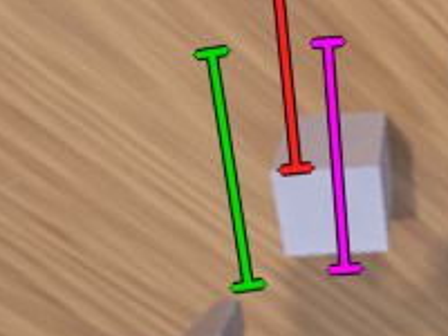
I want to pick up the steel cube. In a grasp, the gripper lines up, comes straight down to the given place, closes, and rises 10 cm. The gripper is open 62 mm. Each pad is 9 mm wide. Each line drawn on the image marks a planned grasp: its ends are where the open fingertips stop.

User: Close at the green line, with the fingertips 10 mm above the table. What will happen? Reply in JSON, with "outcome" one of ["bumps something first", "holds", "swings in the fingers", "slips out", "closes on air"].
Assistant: {"outcome": "closes on air"}
